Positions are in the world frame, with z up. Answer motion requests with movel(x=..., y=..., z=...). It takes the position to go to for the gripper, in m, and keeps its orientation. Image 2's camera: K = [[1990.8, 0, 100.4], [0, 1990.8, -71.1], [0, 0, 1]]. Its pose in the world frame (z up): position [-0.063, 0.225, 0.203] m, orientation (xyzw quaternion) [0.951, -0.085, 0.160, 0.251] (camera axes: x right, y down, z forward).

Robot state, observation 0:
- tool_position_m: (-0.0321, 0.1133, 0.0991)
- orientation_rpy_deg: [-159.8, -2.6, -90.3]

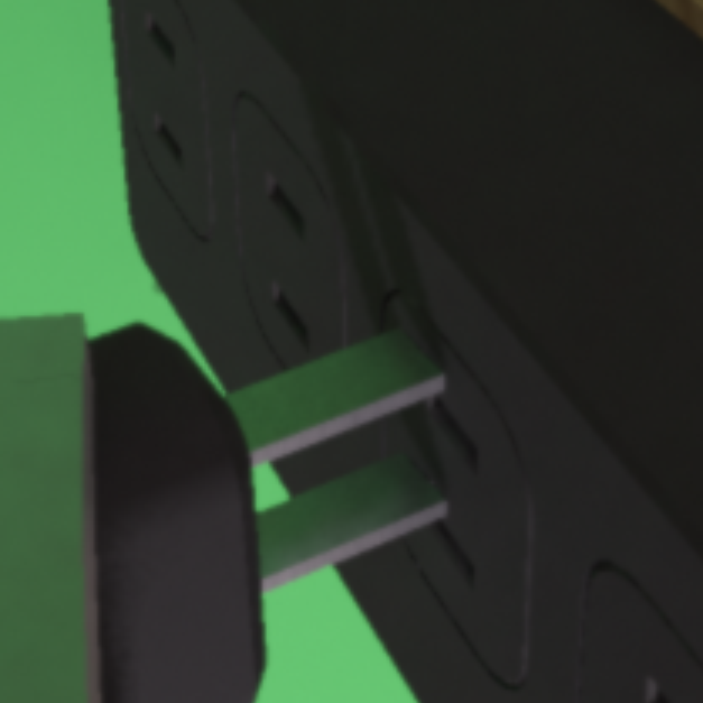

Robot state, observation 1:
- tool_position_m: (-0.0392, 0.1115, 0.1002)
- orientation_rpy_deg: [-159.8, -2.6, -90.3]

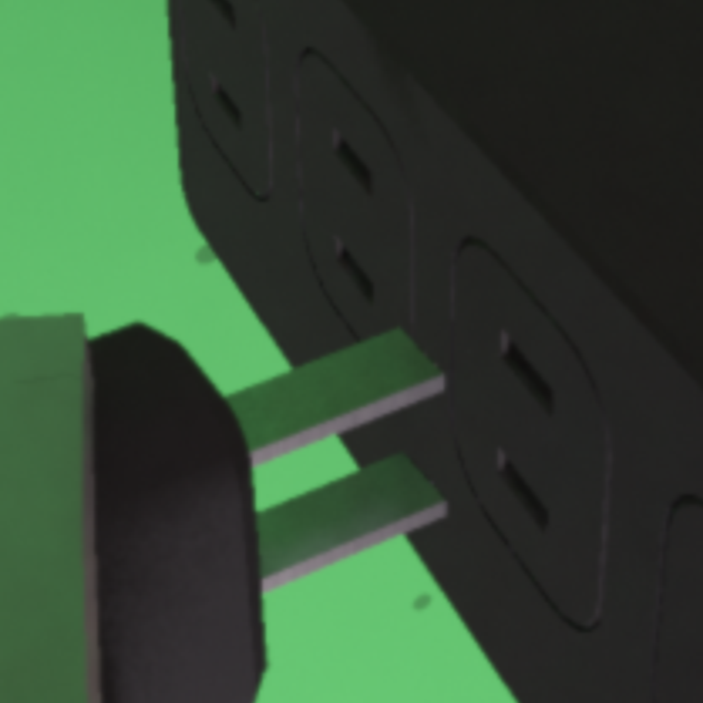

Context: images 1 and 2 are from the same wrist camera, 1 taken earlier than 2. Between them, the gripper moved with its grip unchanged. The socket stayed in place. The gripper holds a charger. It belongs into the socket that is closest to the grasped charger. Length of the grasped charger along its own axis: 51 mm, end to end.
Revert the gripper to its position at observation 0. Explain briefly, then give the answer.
Now at (-0.0392, 0.1115, 0.1002)
Move by (0.0071, 0.0018, -0.0011)
x: -0.0392 + 0.0071 = -0.0321
y: 0.1115 + 0.0018 = 0.1133
z: 0.1002 - 0.0011 = 0.0991
Answer: movel(x=-0.0321, y=0.1133, z=0.0991)
